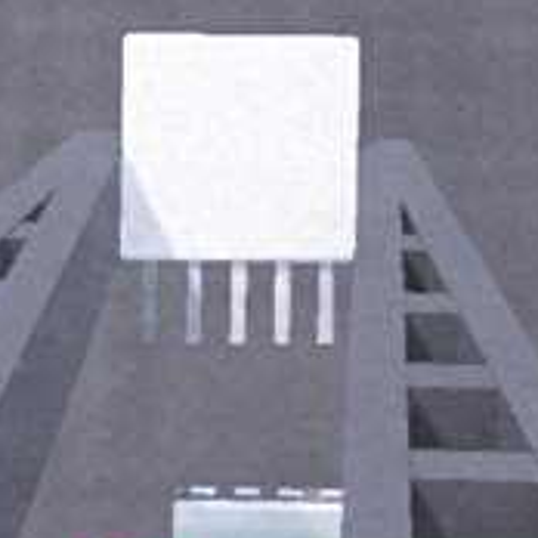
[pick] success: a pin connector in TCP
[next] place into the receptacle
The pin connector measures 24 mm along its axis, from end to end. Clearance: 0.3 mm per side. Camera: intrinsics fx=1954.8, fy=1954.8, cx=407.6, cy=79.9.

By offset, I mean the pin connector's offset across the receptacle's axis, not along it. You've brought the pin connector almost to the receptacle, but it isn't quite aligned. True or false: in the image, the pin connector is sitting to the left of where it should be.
True
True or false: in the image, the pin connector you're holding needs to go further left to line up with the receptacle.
False
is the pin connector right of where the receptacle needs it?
no
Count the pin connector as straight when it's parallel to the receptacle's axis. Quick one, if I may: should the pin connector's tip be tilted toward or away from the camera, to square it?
Away
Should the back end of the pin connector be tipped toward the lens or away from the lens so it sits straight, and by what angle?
Toward the lens, 13°
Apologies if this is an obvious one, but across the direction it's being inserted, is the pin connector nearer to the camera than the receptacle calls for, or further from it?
further
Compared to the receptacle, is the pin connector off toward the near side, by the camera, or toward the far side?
Toward the far side, 1.3 mm.
